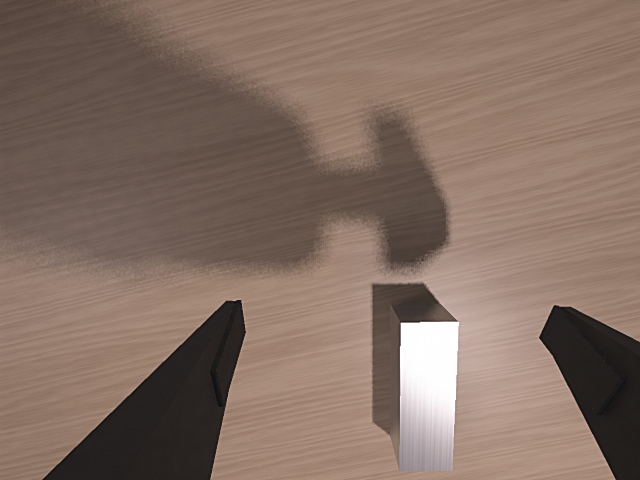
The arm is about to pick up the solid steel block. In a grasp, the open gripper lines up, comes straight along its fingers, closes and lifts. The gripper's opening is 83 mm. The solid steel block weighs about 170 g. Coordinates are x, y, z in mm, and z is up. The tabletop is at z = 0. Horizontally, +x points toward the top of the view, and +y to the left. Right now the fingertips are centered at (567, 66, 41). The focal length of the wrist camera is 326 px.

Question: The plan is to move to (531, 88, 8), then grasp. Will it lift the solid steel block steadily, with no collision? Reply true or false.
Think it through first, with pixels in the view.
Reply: Open fingertips: (214, 369) and (423, 373)
Their height above the table: 8 mm
Way in: a finger hits the solid steel block at (430, 411).
Answer: false

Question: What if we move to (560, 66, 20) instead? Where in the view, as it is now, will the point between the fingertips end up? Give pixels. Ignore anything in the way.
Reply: (380, 312)
